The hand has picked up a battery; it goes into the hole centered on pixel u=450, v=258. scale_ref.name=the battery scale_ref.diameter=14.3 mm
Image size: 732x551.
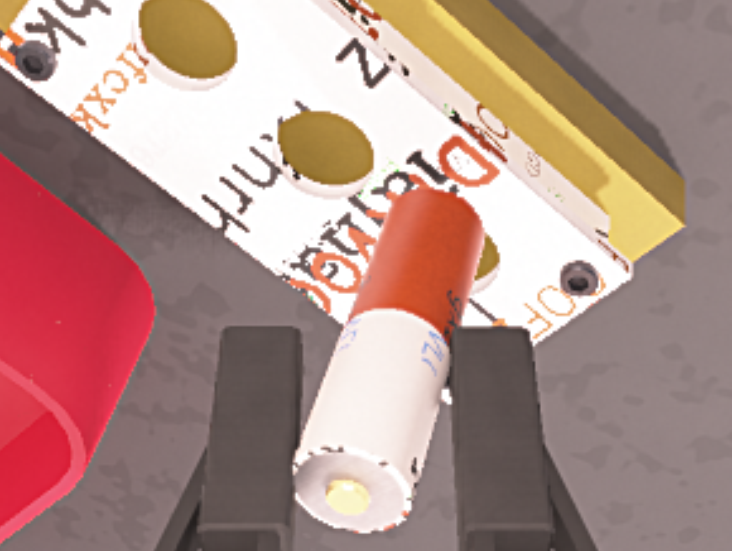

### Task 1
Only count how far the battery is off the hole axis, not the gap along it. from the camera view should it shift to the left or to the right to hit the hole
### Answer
to the right
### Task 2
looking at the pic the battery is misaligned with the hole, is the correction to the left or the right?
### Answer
to the right
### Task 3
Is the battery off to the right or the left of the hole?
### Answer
It's off to the left.
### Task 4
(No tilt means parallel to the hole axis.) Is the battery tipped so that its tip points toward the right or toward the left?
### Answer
Its tip points toward the right.
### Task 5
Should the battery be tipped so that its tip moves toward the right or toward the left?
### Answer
Its tip should move toward the left.
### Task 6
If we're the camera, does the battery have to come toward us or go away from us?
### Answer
away from us
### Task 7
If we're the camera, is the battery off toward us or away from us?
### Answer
toward us
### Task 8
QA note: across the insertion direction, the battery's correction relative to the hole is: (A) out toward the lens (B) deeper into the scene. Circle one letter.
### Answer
B
